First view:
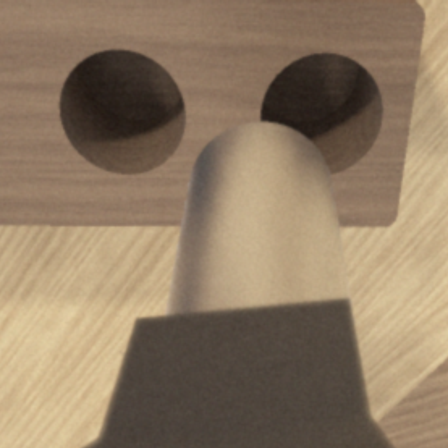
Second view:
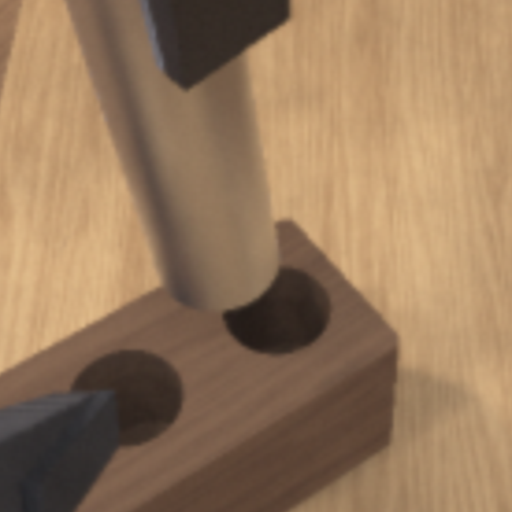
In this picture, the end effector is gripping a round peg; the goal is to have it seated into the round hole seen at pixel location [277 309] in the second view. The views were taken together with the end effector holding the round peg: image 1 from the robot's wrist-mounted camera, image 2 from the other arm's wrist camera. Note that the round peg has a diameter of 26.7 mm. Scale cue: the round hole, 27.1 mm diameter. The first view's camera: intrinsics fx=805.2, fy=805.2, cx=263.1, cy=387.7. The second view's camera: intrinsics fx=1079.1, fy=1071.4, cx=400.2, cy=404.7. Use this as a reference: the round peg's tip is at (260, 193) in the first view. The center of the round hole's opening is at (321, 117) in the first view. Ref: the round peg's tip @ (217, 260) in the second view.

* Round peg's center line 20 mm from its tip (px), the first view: (260, 243)
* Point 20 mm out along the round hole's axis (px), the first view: (332, 151)
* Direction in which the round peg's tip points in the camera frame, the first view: [0.00, -0.61, 0.79]
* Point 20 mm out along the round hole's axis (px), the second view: (272, 260)
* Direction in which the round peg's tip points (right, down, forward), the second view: [-0.01, 0.47, 0.88]
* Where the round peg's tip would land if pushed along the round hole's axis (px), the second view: (232, 346)
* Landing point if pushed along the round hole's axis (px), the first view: (252, 128)

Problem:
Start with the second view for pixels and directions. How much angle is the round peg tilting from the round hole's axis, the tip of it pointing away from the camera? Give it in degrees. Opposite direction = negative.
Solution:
2

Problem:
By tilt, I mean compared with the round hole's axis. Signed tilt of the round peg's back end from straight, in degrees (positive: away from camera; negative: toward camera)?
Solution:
-2°

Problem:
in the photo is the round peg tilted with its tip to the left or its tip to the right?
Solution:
right

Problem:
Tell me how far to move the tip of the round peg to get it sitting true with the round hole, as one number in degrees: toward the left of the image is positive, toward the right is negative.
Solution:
3°

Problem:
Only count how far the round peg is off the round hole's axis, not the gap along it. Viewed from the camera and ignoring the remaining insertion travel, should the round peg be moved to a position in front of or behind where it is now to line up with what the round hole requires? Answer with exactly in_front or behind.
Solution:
behind

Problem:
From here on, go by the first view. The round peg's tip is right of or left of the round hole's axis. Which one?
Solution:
Left

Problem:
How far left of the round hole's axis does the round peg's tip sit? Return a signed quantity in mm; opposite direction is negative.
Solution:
15
